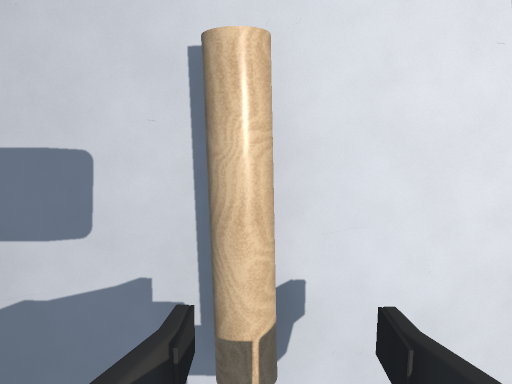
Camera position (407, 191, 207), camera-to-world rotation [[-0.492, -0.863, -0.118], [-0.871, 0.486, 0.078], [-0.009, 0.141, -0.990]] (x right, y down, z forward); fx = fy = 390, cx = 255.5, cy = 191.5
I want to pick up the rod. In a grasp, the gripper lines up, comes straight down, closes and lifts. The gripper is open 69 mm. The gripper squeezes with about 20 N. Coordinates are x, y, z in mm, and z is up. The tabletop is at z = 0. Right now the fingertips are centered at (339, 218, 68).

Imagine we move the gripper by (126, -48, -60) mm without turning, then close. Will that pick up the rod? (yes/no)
no

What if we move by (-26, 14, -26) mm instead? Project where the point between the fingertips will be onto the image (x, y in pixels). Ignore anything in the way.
(282, 363)

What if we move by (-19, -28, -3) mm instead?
(371, 333)
